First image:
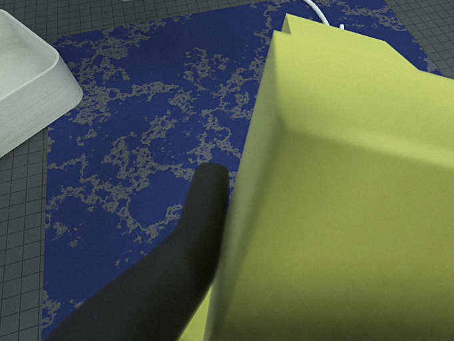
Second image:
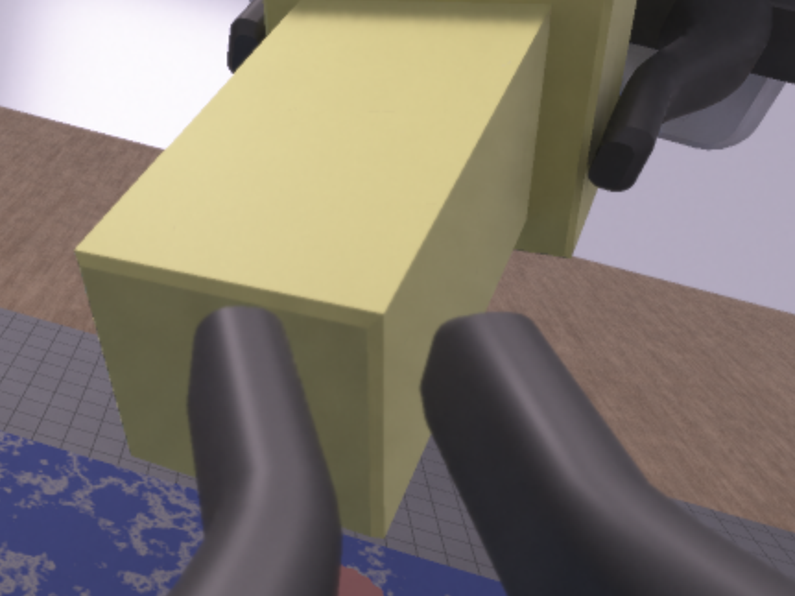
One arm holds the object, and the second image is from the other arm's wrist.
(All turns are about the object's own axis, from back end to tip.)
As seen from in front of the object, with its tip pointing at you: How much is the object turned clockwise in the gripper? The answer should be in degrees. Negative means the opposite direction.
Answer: -13

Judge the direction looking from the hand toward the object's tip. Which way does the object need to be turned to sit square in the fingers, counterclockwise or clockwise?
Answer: Counterclockwise

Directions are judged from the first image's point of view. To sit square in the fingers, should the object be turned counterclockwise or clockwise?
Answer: Counterclockwise

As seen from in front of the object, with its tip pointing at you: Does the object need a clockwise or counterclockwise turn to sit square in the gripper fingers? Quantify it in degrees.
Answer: 13° clockwise
